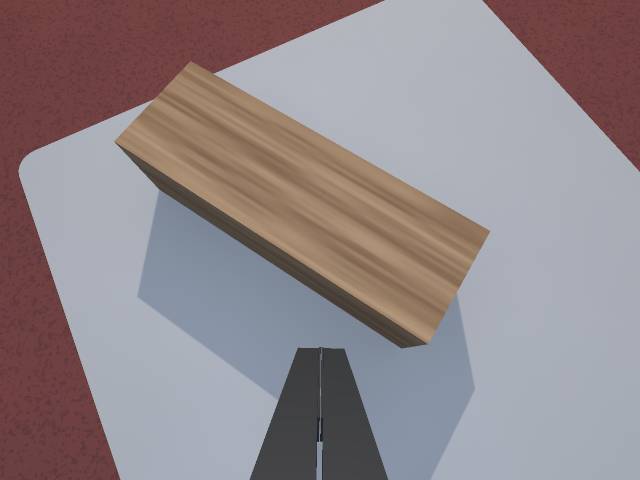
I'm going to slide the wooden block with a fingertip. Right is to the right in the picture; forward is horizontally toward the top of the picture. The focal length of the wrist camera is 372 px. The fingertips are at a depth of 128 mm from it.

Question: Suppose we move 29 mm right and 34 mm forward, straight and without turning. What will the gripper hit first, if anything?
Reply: The wooden block
